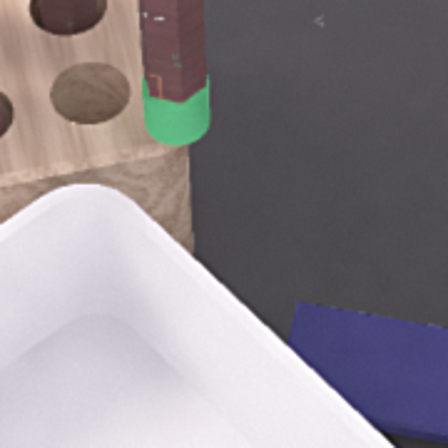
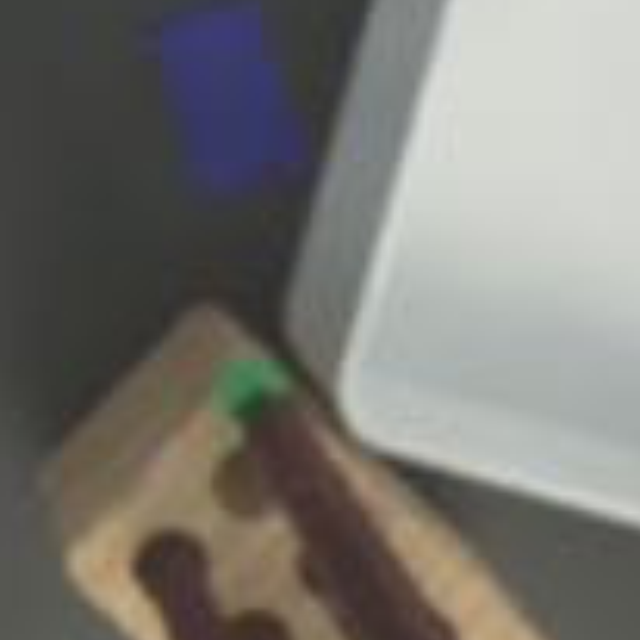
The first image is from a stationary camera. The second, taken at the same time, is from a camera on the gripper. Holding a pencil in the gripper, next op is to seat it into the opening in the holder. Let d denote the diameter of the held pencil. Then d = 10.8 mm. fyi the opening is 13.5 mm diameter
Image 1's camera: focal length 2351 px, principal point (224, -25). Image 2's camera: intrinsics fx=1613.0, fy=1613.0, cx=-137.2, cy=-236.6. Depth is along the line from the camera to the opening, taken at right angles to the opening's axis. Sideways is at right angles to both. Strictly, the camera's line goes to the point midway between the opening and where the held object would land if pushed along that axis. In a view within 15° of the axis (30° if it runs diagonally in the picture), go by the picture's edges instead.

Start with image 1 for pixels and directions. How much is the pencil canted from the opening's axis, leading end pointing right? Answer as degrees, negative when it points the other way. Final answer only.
0

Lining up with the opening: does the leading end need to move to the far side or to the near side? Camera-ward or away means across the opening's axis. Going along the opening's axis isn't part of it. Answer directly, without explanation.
far side

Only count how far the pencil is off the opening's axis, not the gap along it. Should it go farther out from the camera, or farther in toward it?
Farther out from the camera, 9.3 mm.
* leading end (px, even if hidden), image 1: (177, 123)
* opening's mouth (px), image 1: (90, 92)
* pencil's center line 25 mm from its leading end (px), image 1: (171, 23)
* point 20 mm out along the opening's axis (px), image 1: (82, 14)
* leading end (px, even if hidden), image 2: (247, 388)
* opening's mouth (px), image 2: (251, 482)
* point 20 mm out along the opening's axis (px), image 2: (282, 539)
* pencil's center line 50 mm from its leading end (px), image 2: (334, 529)
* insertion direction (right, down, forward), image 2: [0.00, 0.00, 1.00]
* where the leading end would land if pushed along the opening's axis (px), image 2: (245, 384)
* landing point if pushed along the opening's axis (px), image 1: (177, 130)
